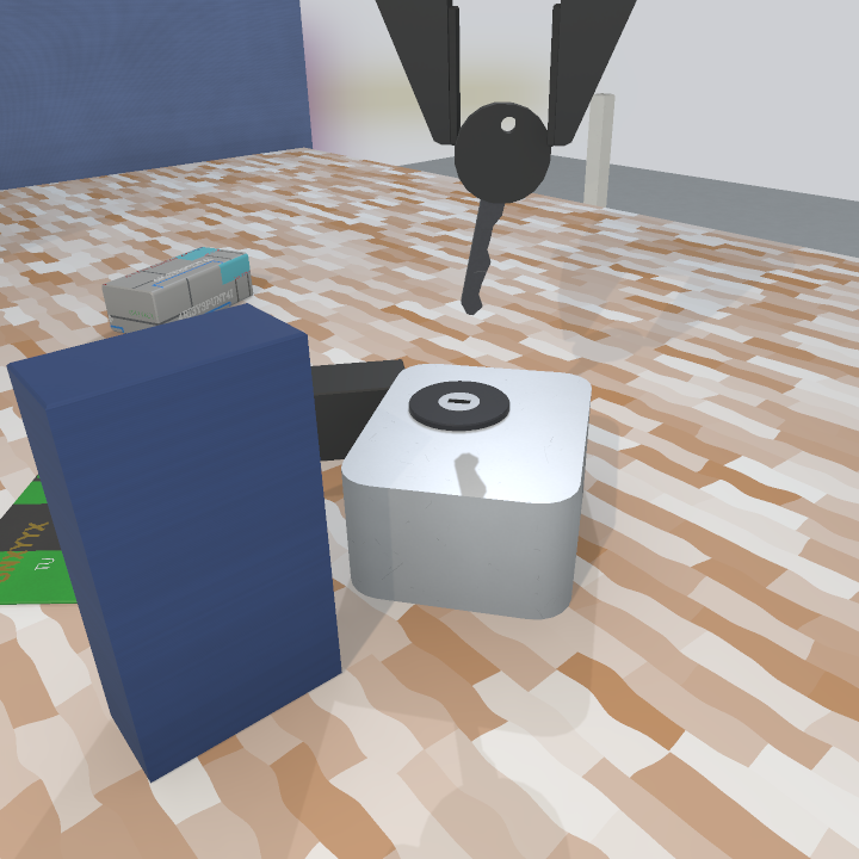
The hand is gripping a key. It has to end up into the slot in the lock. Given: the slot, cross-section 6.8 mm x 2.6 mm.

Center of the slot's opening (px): (459, 401)
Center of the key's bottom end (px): (470, 313)
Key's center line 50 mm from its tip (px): (506, 131)
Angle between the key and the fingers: 11 degrees
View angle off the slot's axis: 64 degrees
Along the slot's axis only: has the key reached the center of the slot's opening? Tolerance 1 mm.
No
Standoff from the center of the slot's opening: 27.8 mm
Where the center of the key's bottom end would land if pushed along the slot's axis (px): (470, 400)
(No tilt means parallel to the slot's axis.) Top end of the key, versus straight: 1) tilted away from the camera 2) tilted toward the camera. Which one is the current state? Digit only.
2
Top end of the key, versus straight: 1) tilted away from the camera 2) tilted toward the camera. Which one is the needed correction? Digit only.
1
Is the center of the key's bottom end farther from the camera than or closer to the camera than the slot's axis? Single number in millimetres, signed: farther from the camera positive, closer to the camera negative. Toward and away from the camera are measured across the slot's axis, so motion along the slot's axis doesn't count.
0.6
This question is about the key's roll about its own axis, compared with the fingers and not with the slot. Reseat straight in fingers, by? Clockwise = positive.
+13°
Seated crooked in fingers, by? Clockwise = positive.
-13°
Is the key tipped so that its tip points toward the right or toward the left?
Its tip points toward the left.
